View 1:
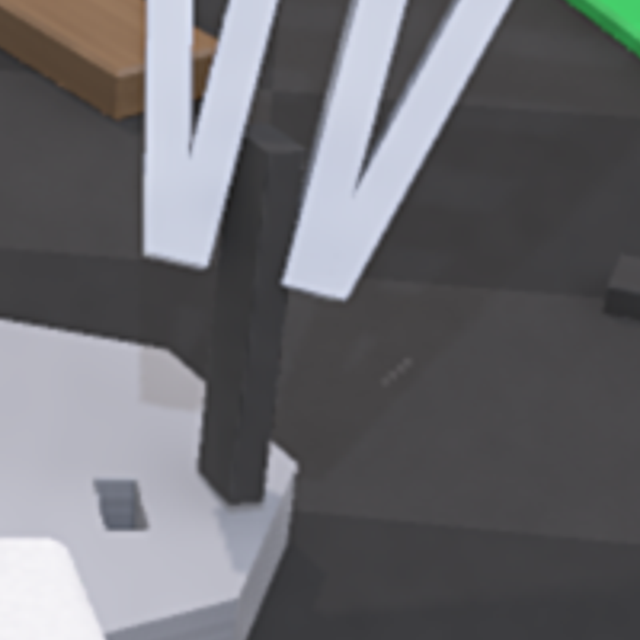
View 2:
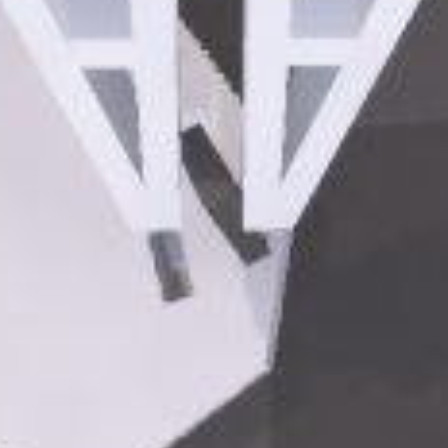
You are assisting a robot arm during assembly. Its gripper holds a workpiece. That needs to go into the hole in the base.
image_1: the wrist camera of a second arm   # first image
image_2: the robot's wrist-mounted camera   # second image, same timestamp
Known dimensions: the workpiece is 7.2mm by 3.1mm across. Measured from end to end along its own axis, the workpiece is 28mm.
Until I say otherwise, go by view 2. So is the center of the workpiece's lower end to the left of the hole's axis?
no
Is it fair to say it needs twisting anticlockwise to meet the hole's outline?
No
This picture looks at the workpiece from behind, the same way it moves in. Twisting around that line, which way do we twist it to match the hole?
Clockwise.
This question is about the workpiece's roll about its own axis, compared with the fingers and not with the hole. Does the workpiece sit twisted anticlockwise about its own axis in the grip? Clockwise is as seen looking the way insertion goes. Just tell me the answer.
yes
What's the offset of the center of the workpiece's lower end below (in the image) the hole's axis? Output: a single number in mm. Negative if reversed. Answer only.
-4
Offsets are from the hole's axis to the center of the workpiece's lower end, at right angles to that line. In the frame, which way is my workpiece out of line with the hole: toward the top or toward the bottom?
top
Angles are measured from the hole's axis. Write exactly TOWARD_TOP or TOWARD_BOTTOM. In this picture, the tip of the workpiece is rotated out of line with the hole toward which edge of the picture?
TOWARD_BOTTOM
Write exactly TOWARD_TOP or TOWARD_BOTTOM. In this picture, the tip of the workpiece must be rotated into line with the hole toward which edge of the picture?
TOWARD_TOP
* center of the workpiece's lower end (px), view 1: [229, 485]
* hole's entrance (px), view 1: [121, 503]
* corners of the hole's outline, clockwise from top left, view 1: [93, 478], [136, 477], [149, 529], [104, 529]
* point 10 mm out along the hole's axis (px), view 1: [130, 393]
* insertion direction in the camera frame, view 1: [0.00, 0.82, 0.57]
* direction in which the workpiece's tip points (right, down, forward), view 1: [-0.03, 0.90, 0.44]
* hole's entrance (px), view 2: [170, 265]
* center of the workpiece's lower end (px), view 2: [245, 230]
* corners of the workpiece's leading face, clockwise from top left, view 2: [217, 206], [243, 193], [272, 253], [246, 267]
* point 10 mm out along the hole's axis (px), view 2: [153, 261]
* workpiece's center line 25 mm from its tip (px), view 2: [207, 174]
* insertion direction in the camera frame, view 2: [0.17, -0.19, 0.97]
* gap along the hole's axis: 1 mm
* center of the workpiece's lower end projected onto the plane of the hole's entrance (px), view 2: [245, 230]
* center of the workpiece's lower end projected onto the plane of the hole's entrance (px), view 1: [229, 492]
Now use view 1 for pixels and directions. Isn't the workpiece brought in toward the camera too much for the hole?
No
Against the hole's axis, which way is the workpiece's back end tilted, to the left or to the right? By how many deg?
0°
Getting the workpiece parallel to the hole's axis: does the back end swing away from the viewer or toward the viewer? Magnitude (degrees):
toward, 8°
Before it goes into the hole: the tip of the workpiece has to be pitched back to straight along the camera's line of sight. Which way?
Away from the lens
